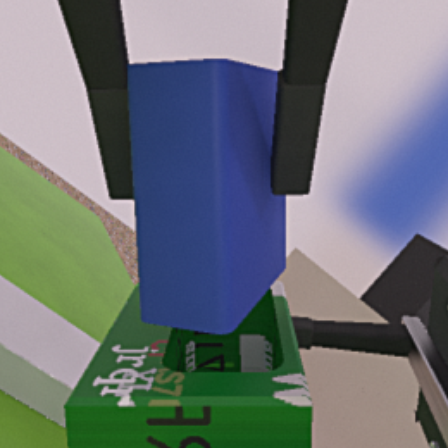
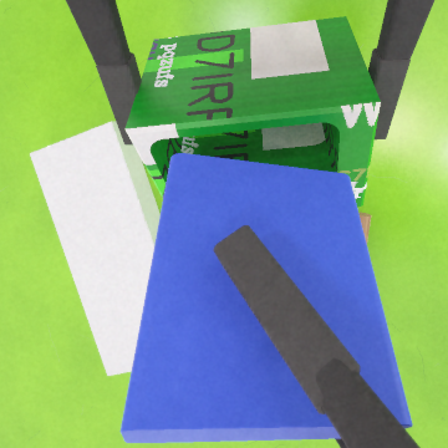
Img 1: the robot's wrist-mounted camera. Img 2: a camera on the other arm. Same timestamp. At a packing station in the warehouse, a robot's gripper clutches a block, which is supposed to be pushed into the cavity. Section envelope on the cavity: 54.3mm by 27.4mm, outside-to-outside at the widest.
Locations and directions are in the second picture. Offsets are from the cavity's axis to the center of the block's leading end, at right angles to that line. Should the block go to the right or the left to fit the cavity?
It should go to the left.
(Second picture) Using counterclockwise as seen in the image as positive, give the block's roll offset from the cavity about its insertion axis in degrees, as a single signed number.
-20
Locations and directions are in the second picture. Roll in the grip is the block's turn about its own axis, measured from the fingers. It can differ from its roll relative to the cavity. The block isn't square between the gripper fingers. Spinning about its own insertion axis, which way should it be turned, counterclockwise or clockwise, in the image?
counterclockwise
